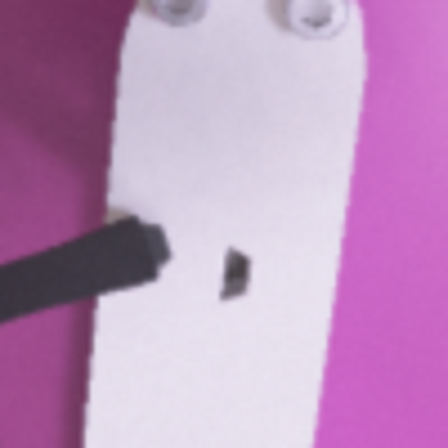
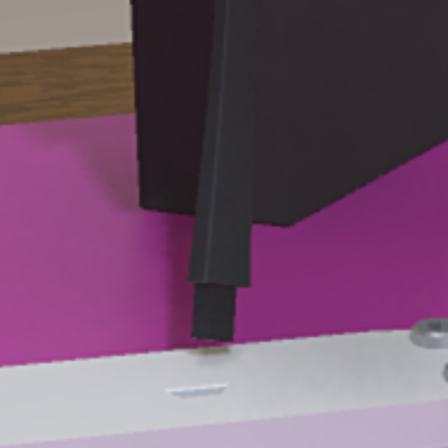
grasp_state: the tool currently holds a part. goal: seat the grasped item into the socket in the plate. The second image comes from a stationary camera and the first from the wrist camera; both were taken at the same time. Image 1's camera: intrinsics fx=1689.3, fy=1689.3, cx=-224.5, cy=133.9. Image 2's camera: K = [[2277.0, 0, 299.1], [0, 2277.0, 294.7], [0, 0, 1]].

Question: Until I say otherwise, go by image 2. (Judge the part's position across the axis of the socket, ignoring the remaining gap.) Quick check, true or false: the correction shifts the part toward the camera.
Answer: True

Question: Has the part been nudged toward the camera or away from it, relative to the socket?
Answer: Away from it

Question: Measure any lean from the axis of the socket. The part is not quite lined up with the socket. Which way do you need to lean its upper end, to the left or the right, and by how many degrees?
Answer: To the left, 6°

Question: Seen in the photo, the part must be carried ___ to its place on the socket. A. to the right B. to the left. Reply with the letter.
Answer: B

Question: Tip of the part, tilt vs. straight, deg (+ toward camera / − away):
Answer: 21°

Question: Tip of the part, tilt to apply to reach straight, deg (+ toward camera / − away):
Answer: -21°
